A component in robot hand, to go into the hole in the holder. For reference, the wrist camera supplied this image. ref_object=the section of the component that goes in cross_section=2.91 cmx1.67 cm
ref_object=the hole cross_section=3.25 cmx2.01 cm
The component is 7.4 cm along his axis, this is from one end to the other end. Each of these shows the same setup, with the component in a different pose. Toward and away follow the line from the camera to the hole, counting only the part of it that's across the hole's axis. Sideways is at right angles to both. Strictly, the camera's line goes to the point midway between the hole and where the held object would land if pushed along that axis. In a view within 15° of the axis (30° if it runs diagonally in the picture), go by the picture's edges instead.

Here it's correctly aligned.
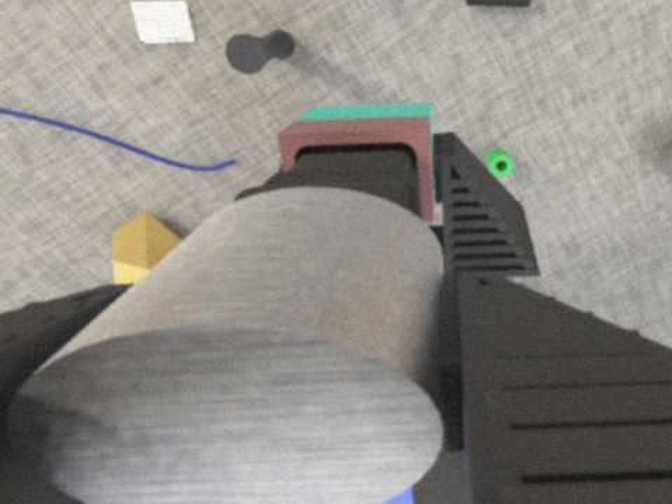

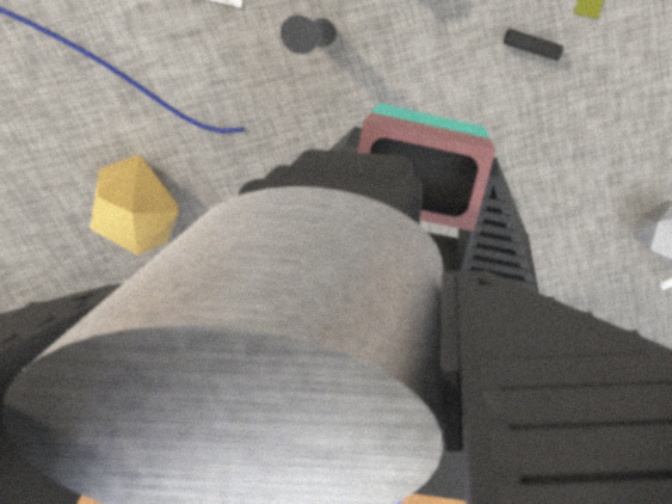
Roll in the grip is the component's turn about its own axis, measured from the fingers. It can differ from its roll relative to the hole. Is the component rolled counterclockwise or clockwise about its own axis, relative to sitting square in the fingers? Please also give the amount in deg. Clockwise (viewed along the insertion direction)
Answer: clockwise, 7°

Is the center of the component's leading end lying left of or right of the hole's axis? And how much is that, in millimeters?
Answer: left, 16.5 mm
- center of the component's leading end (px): [357, 180]
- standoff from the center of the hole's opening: 12.8 mm

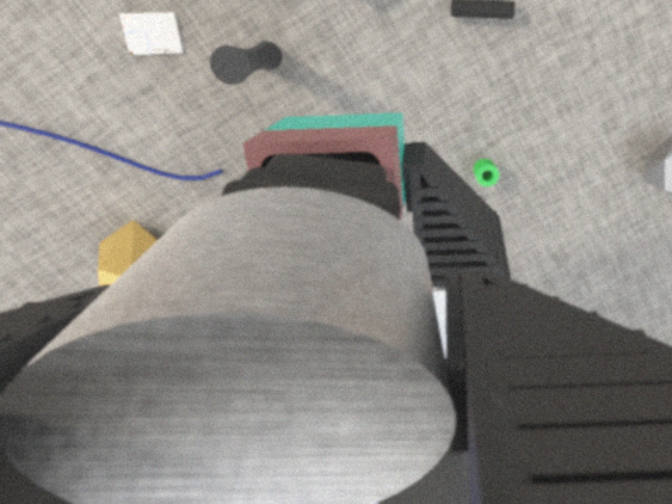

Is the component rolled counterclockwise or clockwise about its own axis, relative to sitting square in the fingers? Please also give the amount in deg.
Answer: clockwise, 12°

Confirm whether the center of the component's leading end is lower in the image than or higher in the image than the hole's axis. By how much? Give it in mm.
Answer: higher, 1.2 mm

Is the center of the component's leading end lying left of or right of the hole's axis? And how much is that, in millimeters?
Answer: right, 2.2 mm
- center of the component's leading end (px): [329, 186]
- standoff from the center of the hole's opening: 2.0 mm

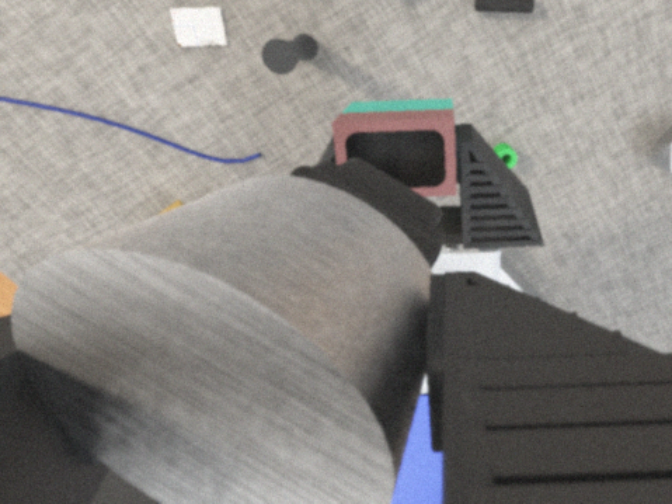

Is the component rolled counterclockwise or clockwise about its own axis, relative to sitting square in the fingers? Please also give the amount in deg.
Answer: clockwise, 32°

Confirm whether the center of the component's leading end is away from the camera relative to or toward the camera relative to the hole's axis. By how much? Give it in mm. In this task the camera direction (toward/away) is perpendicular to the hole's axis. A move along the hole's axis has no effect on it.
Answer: away, 3.4 mm

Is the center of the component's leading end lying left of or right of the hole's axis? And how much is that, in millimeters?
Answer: right, 1.0 mm
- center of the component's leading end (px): [386, 206]
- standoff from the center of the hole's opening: 27.8 mm

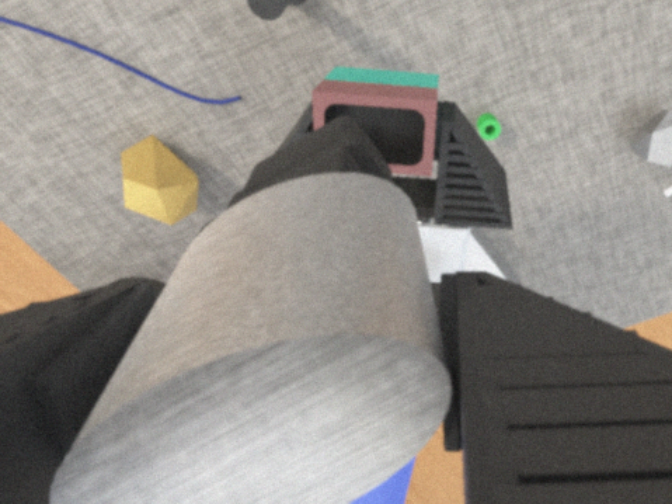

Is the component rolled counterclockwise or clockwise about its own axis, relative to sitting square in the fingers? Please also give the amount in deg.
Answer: counterclockwise, 26°

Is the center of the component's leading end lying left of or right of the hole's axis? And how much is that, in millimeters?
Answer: left, 10.7 mm
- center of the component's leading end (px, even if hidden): [318, 163]
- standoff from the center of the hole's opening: 30.2 mm

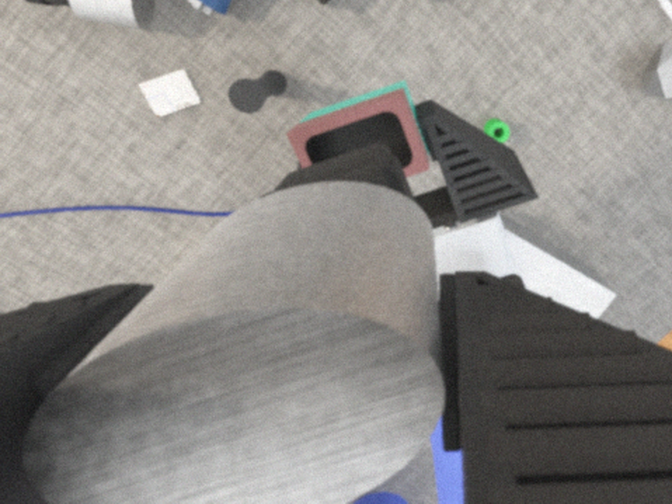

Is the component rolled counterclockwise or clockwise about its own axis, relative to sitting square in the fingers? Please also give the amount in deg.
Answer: counterclockwise, 16°

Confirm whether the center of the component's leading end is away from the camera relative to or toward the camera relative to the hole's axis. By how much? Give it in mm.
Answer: away, 0.4 mm

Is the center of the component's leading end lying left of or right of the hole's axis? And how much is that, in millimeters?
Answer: right, 0.4 mm
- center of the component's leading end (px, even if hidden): [346, 184]
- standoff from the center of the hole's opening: 27.6 mm

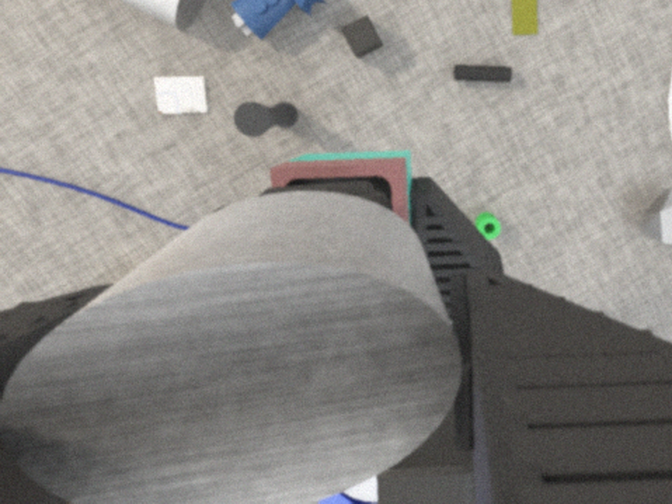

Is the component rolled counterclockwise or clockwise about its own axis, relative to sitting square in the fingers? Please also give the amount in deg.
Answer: 0°

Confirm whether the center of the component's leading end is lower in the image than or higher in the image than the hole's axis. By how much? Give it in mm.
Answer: higher, 2.5 mm

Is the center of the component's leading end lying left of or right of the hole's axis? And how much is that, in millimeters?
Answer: left, 1.5 mm
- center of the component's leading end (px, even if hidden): [321, 213]
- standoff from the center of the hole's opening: 12.8 mm

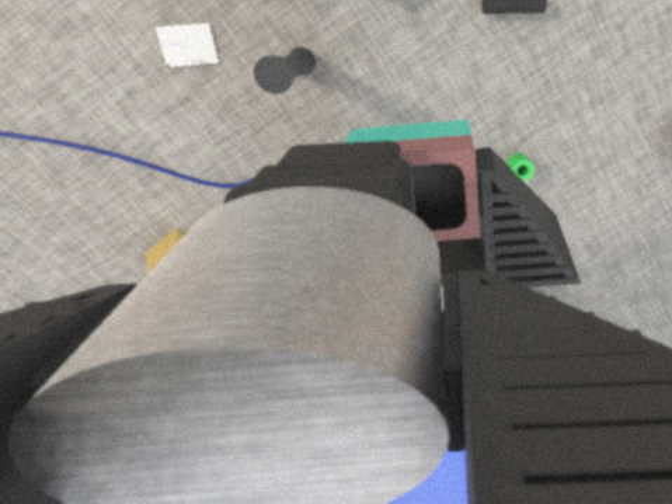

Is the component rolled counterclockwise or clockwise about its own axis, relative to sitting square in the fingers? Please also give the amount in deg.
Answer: 0°

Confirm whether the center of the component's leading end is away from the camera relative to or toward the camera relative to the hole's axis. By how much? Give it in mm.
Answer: toward, 3.8 mm

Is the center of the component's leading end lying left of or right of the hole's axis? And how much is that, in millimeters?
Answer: left, 17.7 mm
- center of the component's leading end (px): [348, 170]
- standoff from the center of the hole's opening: 2.8 mm
